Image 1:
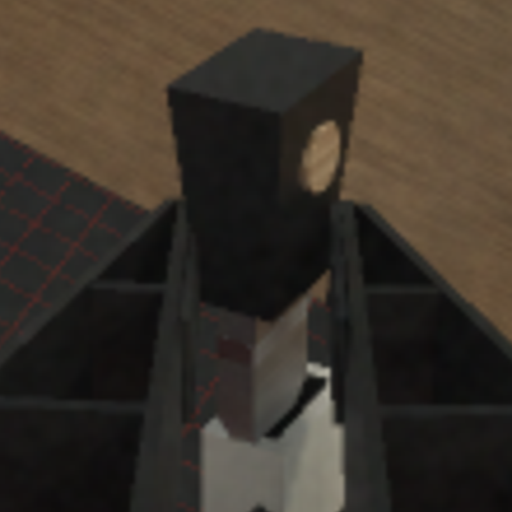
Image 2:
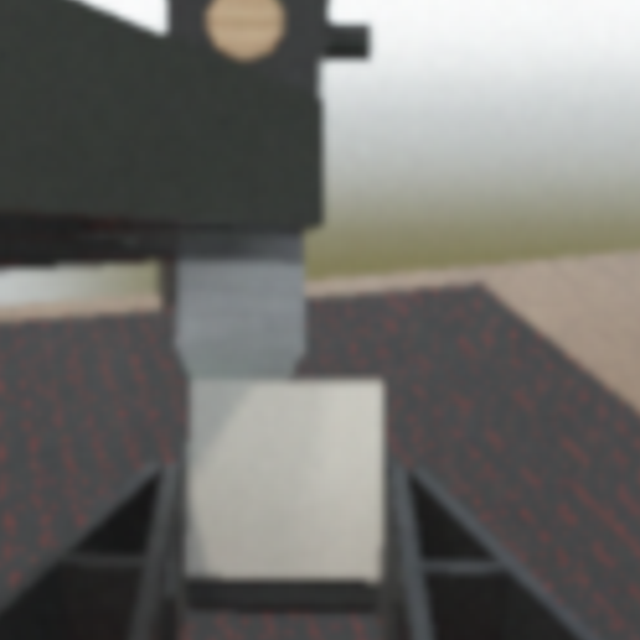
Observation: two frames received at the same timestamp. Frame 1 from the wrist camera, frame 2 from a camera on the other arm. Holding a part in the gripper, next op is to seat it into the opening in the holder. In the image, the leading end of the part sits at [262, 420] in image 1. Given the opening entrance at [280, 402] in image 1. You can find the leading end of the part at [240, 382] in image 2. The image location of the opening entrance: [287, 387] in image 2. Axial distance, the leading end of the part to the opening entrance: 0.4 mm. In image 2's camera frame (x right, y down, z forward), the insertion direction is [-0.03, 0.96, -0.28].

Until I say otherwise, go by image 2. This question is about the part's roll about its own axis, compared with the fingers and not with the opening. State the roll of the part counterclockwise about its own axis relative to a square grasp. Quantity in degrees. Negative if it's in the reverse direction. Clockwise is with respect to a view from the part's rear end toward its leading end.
-28

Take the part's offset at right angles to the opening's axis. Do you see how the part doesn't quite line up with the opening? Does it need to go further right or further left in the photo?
It needs to go further right.

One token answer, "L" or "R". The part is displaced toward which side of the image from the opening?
L
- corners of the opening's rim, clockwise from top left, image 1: [284, 366], [331, 379], [276, 441], [226, 425]
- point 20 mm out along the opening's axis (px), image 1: [283, 265]
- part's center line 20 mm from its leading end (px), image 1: [264, 281]
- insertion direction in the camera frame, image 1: [-0.01, 0.97, 0.26]
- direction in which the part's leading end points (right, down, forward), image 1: [-0.01, 0.97, 0.26]
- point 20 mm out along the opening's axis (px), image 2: [290, 203]
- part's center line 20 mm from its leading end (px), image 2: [244, 199]
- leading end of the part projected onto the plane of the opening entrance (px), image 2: [239, 386]
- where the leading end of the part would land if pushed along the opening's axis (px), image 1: [262, 422]

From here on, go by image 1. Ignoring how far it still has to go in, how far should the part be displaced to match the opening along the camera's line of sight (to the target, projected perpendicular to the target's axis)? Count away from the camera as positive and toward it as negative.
+4.6 mm

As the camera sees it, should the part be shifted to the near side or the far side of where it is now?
the far side
